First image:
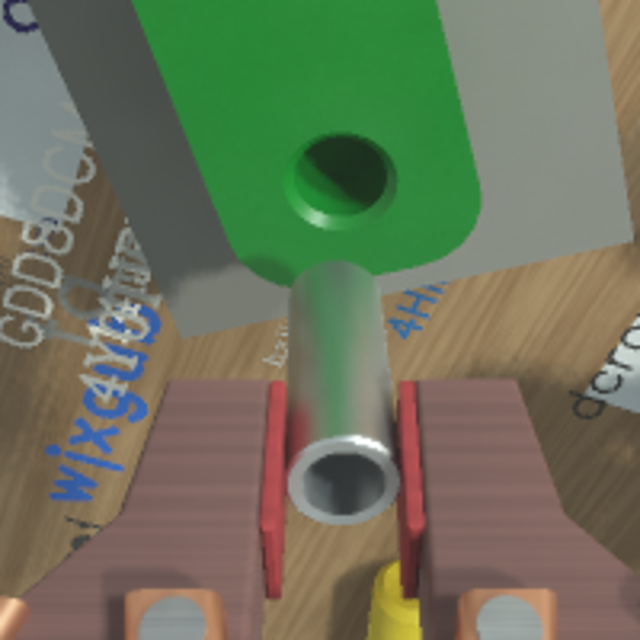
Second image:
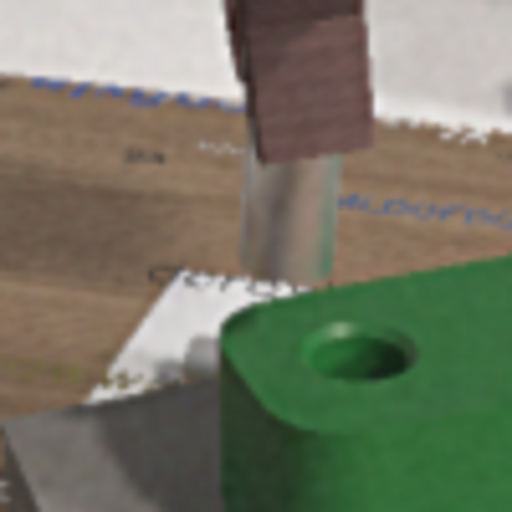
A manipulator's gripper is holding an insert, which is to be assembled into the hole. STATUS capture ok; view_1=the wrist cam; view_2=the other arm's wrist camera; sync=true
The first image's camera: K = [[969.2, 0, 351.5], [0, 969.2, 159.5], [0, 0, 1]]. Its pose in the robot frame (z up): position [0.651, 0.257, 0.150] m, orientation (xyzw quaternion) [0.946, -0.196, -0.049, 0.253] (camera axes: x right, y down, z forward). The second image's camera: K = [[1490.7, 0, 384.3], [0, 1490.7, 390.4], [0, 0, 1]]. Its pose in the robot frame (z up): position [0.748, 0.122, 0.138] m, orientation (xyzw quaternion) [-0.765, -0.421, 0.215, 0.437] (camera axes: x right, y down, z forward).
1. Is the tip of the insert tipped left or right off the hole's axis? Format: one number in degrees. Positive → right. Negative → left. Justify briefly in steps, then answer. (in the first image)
Tip at (334, 299)
20 mm back along its center line: (340, 423)
If it were straight, that would be at (333, 432)
The difference has a component of 7.6 px right
At about 10.74 px/mm, that's 7.6 / 10.74 = 0.7 mm
Its tail end leans asin(0.7 / 20) = 2° that way, so its tip points left
Final answer: -2
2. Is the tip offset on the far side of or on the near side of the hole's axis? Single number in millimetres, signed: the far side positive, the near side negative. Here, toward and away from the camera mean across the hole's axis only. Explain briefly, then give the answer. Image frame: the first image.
The first image: tip at (334, 299), hole at (340, 182)
The second image: tip at (285, 262), hole at (359, 350)
Let g be the gap along the axis, d the offset away from the first image's camera, and s the offset to the right in the first image
s ≈ -0.5 mm
In the first image it looks 13.0 mm out along the axis: 0.52 g + 0.85 d = 13.0
In the second image it looks 9.3 mm out along the axis: 0.86 g - 0.08 d - 0.5 s = 9.3
Solving: g = 11.3 mm, d = 8.4 mm
Final answer: +8.4
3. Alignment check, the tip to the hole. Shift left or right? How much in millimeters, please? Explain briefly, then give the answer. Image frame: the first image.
Tip at (334, 299), hole at (340, 182)
Gap along the axis ≈ 11.3 mm
Pushed straight in, it lands at (335, 241)
Its miss has a component of 4.5 px left
Scale that way ≈ 8.38 px/mm
Offset = 4.5 / 8.38 = 0.5 mm
Final answer: 0.5 mm right
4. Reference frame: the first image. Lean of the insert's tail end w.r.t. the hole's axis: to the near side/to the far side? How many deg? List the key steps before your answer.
Tip at (334, 299)
20 mm back along its center line: (340, 423)
If it were straight, that would be at (333, 432)
The difference has a component of 9.0 px to the near side
At about 7.83 px/mm, that's 9.0 / 7.83 = 1.1 mm
Its tail end leans asin(1.1 / 20) = 3° that way, so its tip points to the far side
Final answer: 3 deg to the near side
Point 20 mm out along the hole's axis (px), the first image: (340, 287)
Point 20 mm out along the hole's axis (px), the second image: (365, 187)
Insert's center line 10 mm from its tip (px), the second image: (291, 177)
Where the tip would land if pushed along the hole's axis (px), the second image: (285, 352)
